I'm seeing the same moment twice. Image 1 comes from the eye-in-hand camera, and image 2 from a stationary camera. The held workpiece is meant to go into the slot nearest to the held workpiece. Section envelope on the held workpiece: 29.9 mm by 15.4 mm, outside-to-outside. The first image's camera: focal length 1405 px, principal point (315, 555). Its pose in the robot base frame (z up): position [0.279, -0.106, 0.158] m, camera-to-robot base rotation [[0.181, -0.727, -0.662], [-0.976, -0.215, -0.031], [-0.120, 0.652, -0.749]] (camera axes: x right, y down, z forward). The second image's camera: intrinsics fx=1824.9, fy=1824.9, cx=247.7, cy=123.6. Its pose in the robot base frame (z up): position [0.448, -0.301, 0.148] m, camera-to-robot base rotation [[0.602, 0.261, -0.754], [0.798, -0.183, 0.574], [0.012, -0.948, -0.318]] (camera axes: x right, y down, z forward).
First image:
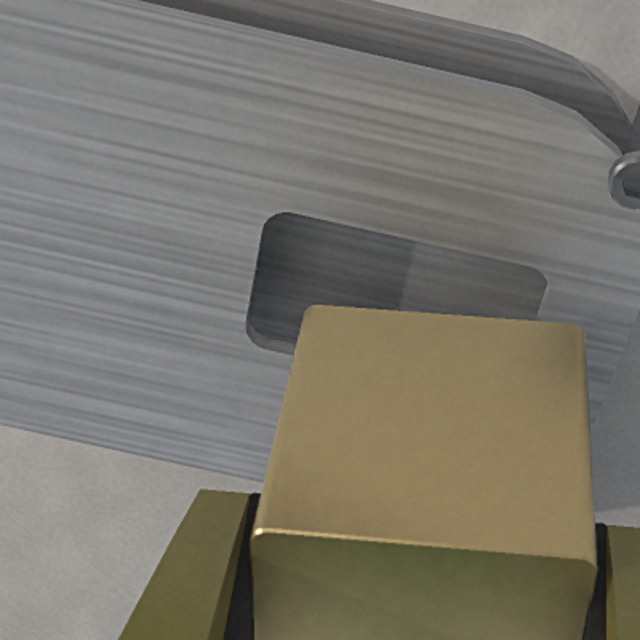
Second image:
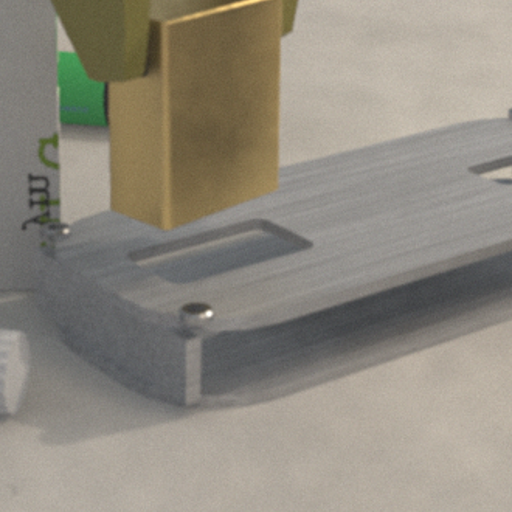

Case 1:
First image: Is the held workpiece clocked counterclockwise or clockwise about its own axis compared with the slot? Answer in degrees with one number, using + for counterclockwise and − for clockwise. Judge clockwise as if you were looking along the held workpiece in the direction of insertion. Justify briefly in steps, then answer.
Across its leading end, its midline runs from (303, 363) to (577, 384)
Matched to the slot, that would run from (305, 344) to (572, 403)
So it's rolled about 10° counterclockwise
Answer: 10
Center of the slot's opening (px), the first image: (393, 309)
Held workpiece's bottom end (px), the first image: (439, 374)
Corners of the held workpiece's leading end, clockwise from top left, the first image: (303, 302), (587, 323), (568, 442), (302, 420)
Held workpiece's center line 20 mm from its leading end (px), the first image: (428, 486)
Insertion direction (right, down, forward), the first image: [0.12, -0.65, 0.75]
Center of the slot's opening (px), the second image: (220, 249)
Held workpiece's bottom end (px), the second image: (195, 199)
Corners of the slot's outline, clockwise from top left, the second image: (119, 254), (260, 216), (320, 245), (176, 286)
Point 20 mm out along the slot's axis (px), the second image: (221, 148)
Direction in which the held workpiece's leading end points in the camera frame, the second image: [-0.01, 0.95, 0.32]
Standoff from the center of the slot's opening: 11.6 mm
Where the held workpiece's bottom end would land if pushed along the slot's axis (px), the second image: (195, 257)
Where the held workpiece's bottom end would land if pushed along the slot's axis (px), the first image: (444, 318)
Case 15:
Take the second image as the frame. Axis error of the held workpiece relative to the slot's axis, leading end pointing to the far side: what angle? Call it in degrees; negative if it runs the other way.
0
